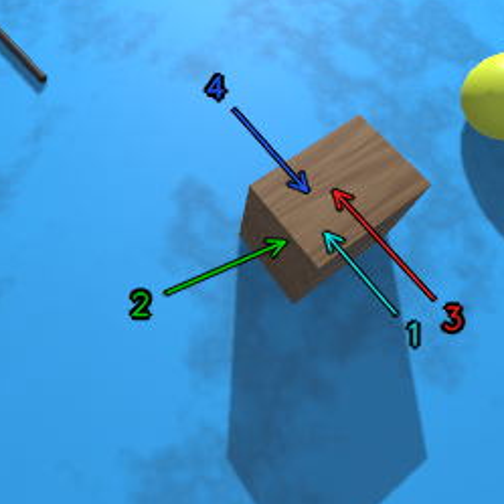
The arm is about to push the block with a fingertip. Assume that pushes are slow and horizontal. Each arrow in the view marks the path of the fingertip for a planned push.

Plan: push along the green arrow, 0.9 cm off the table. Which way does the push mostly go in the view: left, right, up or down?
right

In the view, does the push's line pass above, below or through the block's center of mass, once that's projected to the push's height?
Through it

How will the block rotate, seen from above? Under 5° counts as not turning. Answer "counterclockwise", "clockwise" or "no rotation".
no rotation
